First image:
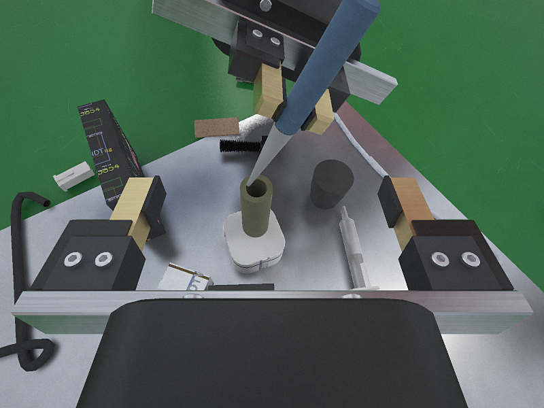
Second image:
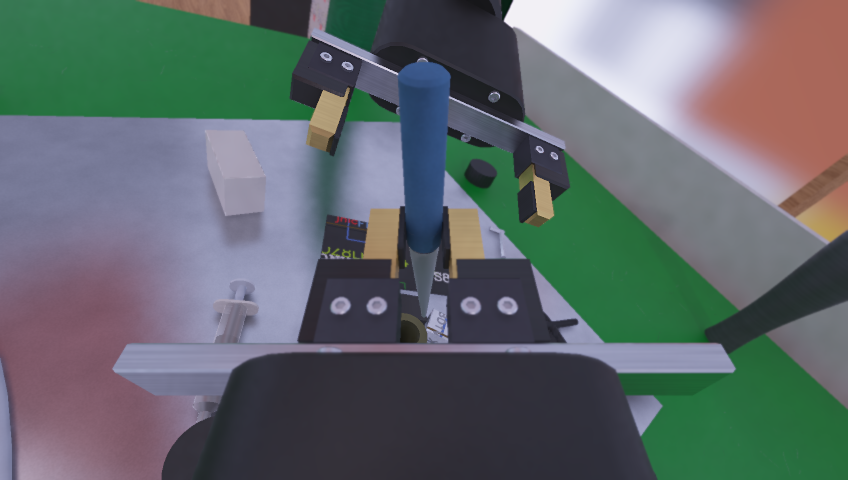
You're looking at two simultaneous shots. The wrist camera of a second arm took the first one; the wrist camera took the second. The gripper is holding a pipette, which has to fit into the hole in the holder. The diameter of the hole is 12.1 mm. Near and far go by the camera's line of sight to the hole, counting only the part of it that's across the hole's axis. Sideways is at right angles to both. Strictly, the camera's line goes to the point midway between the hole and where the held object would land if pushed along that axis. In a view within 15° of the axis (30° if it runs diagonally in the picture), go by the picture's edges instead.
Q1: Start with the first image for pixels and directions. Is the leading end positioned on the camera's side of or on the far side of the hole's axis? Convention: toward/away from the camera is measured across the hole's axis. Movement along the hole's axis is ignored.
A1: camera's side
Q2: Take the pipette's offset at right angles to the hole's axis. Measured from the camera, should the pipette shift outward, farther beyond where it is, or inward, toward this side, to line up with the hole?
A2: Outward
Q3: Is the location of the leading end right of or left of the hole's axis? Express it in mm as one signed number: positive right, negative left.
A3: -5
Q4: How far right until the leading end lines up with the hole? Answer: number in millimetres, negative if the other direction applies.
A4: 5
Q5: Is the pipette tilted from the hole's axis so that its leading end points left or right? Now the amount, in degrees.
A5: 20° left
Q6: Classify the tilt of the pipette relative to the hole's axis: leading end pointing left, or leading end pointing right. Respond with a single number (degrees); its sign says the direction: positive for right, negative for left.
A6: -20
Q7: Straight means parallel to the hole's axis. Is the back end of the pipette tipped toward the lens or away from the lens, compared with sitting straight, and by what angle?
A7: Away from the lens, 4°
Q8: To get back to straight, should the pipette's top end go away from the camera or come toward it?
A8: Toward
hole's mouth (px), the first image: (256, 188)
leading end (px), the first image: (248, 184)
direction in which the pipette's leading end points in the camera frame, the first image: [-0.40, 0.49, 0.78]
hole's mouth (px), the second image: (406, 332)
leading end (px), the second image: (423, 315)
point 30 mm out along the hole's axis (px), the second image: (432, 290)
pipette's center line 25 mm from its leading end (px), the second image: (423, 279)
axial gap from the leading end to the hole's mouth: 9 mm
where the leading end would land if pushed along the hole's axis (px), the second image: (416, 327)
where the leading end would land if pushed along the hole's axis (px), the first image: (248, 193)
